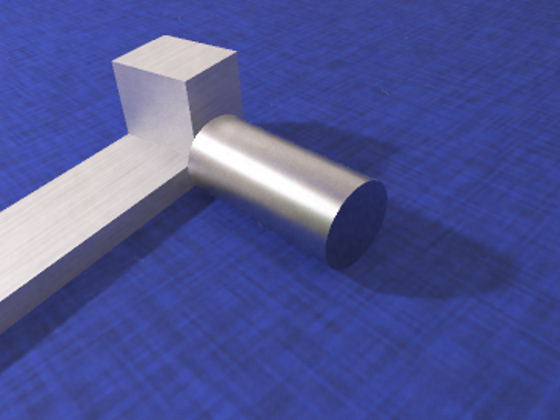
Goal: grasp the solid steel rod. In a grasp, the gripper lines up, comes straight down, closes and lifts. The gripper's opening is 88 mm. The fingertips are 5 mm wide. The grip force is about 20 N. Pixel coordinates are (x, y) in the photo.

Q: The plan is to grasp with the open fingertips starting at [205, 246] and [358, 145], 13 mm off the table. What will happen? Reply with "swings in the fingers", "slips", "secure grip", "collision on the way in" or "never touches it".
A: secure grip
